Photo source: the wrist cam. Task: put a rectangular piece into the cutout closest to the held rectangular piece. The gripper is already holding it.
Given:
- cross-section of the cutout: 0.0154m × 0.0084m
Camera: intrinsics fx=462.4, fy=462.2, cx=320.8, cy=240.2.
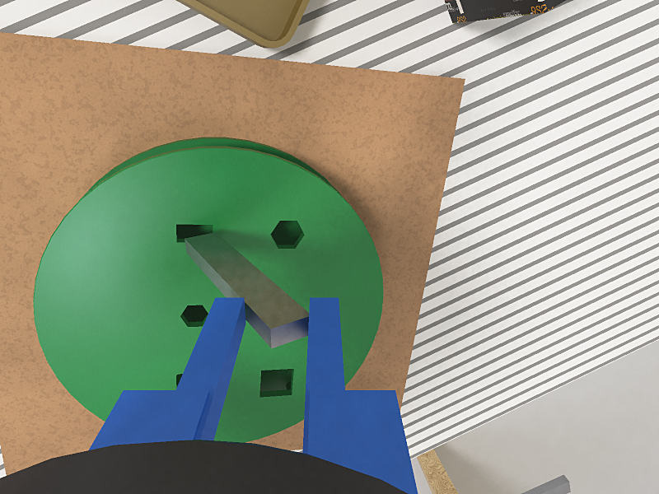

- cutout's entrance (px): (194, 233)
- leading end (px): (201, 242)
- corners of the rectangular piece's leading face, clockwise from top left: (184, 238), (215, 232), (217, 246), (186, 252)
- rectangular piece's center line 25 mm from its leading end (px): (222, 263)
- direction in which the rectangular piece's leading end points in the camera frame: [-0.53, -0.32, 0.79]
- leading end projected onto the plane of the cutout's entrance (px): (201, 235)
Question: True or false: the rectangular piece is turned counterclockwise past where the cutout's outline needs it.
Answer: True
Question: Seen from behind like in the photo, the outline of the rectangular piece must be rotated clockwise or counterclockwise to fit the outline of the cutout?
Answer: clockwise
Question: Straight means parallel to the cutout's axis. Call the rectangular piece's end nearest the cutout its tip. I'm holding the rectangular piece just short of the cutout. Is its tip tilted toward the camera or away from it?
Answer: Away from the camera.
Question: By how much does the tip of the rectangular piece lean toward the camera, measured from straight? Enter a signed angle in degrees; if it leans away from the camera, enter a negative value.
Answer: -4°
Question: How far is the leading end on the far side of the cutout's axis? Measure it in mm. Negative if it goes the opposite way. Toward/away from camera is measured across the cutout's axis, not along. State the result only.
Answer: +1
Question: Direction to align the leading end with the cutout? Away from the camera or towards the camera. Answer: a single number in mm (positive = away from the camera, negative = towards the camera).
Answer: -1
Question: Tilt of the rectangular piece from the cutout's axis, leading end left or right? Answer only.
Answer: left
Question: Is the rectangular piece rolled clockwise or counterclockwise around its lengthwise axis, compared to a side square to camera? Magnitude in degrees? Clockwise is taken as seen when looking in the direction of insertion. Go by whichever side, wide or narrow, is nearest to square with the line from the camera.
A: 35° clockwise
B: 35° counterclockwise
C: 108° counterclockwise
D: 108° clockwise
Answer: A
